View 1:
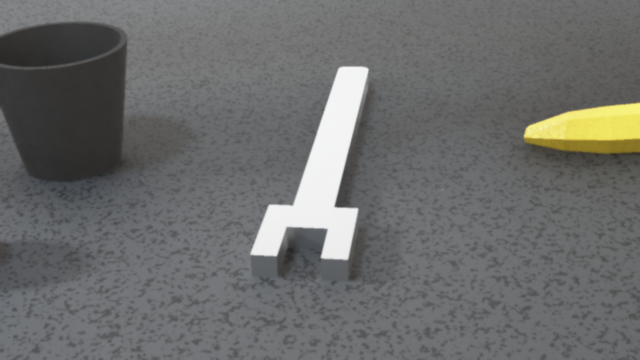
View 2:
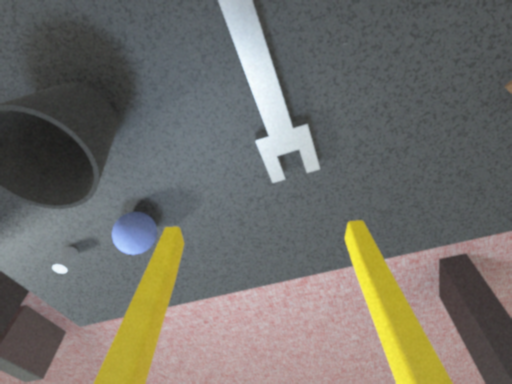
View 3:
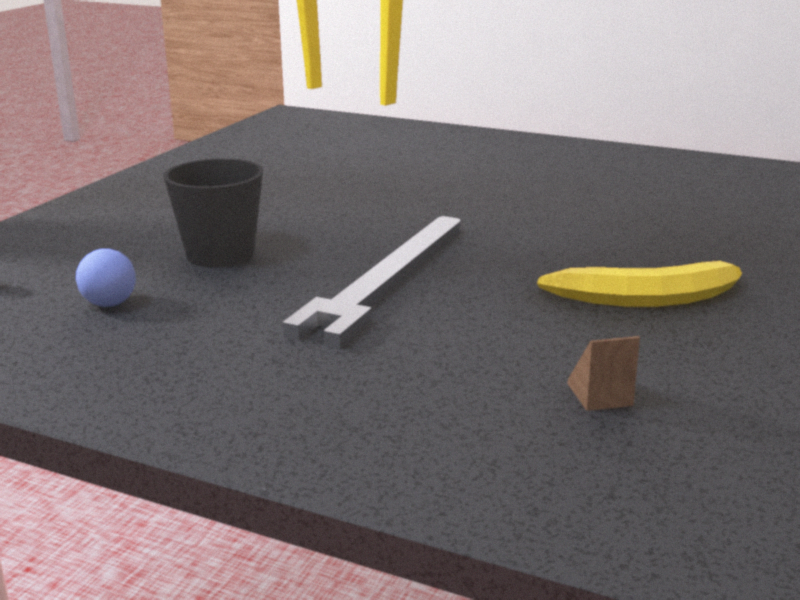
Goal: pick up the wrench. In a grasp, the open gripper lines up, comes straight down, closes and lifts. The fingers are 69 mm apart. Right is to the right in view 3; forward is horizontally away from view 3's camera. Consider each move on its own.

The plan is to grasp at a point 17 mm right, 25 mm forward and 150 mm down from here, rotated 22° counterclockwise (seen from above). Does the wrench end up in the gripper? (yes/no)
yes

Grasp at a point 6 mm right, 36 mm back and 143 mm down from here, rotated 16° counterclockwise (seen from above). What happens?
The fingers miss it, and close on air.

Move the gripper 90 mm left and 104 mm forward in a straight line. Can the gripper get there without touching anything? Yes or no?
Yes

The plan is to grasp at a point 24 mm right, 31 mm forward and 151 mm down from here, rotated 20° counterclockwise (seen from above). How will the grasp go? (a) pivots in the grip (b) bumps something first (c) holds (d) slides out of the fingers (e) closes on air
c

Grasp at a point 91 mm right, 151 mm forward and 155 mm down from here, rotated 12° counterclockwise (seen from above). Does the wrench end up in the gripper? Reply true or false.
false

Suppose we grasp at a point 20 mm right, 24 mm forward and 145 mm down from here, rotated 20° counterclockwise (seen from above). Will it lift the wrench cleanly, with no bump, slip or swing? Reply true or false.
false

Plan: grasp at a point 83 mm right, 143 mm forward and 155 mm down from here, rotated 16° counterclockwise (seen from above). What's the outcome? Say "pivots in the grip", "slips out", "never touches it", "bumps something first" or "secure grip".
pivots in the grip

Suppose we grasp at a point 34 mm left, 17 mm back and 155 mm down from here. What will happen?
A finger hits the wrench on the way in.

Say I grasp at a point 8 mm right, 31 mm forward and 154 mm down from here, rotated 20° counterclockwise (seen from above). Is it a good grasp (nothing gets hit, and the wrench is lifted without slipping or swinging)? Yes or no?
Yes
